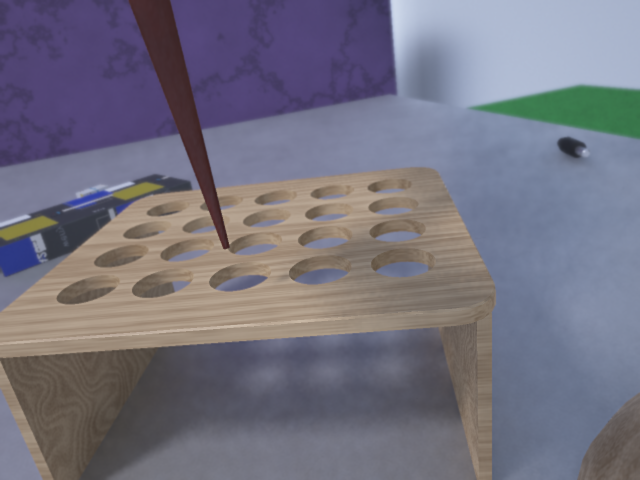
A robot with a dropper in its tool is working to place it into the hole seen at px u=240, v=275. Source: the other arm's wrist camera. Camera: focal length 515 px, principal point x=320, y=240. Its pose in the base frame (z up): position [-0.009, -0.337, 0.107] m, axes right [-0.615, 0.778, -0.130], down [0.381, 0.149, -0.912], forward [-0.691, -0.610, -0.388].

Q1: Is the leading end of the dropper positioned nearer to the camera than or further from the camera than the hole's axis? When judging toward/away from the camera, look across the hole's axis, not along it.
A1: nearer
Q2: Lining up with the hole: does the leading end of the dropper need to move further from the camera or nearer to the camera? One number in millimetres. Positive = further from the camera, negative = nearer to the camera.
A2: 11
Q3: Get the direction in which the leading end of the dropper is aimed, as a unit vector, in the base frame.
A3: [-0.05, 0.06, -1.00]
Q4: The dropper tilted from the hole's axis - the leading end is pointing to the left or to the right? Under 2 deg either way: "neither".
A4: right
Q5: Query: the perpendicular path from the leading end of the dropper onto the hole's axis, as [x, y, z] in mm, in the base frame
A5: [-8.2, -7.8, 0.0]
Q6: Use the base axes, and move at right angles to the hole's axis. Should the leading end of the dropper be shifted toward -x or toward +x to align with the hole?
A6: -x
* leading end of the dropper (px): x=226, y=247
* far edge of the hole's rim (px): x=237, y=263
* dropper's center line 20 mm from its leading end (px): x=199, y=159
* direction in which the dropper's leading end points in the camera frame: [0.21, 0.90, 0.39]
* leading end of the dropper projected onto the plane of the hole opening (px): x=237, y=298
